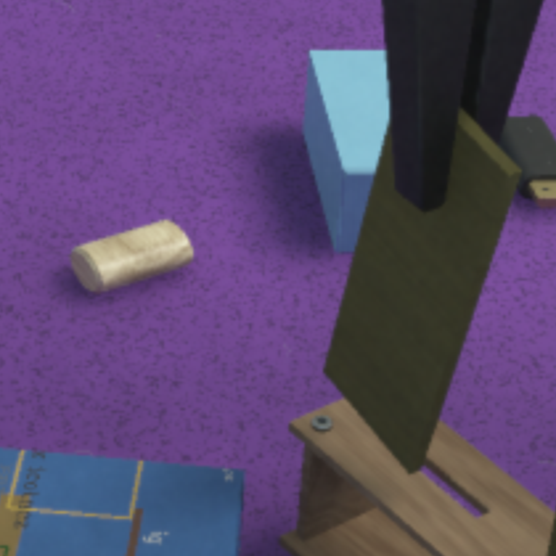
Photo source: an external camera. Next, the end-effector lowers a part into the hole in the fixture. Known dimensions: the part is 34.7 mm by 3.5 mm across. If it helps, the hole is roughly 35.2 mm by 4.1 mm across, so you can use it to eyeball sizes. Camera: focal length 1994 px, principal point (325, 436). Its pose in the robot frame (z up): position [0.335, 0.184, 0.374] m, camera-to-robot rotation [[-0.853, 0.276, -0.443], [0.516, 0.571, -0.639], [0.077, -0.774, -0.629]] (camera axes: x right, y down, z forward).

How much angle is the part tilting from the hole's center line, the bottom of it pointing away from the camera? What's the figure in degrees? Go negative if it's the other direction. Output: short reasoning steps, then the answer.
If it were straight, the part would be seen about 52° from end-on
It's seen about 42° from end-on
Its tail end leans 52 - 42 = 10° towards the camera, so its bottom points away from the camera
So: 10
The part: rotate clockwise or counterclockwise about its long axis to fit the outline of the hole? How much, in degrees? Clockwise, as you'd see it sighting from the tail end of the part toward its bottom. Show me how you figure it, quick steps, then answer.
Across its bottom, its midline runs from (328, 369) to (415, 472)
Matched to the hole, that would run from (326, 370) to (417, 471)
So it's rolled about 2° clockwise
So: 2° counterclockwise
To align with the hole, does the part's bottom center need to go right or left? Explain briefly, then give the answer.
Bottom at (371, 420), hole at (433, 471)
Gap along the axis ≈ 10.8 mm
Pushed straight in, it lands at (367, 456)
Its miss has a component of 67.4 px left
Scale that way ≈ 4.3 px/mm
Offset = 67.4 / 4.3 = 15.7 mm
So: Right
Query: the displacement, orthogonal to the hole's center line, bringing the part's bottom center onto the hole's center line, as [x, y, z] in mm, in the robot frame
[-11.0, 11.4, 0.0]
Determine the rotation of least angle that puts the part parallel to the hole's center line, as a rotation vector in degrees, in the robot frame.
[12, 0, 0]
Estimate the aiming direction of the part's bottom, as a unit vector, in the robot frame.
[0.00, -0.20, -0.98]
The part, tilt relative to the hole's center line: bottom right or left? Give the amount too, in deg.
7° left
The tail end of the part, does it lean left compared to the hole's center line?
No
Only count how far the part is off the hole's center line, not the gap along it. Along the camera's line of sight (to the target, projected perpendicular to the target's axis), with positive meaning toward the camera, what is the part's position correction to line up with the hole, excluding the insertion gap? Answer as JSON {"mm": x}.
{"mm": 2.4}
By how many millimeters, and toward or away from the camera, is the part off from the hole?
2.4 mm away from the camera.
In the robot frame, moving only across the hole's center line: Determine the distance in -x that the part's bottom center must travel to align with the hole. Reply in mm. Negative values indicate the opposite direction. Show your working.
Move right ≈ 15.7 mm, along [-0.79, 0.61, 0.00]
Move away from the camera ≈ -2.4 mm, along [-0.61, -0.79, 0.00]
x: 15.7 × -0.79 + -2.4 × -0.61 = -10.9 mm
So: 10.9
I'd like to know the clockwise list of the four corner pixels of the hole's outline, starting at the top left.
(378, 434), (391, 428), (490, 510), (476, 517)
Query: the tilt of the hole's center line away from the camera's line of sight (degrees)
50
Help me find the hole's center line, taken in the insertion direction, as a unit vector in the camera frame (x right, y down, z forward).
[-0.08, 0.77, 0.63]
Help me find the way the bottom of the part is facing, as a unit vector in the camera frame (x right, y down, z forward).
[-0.18, 0.64, 0.75]
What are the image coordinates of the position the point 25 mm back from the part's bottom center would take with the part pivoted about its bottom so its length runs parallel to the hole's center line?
(381, 332)
